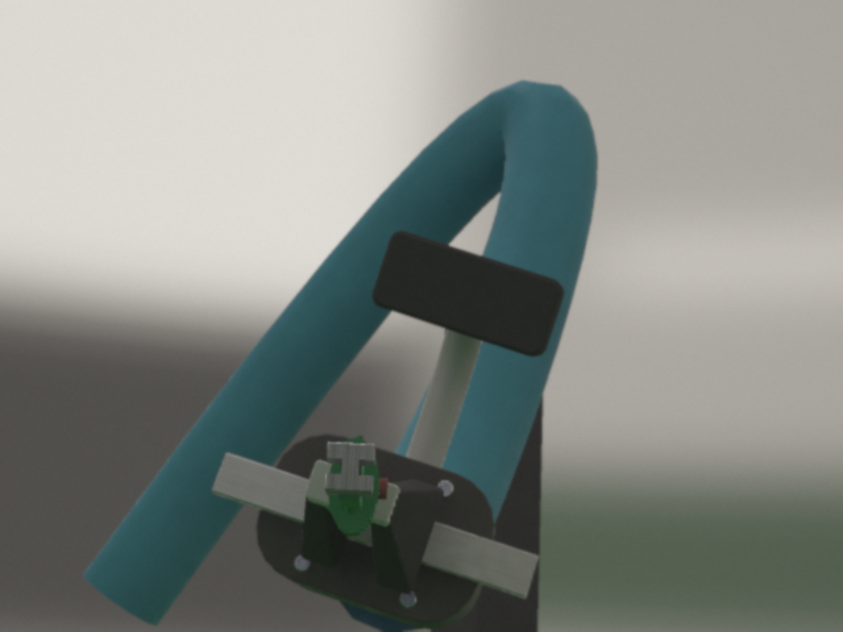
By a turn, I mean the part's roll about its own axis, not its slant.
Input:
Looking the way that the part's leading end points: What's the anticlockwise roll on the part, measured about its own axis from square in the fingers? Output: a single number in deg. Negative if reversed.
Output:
-16
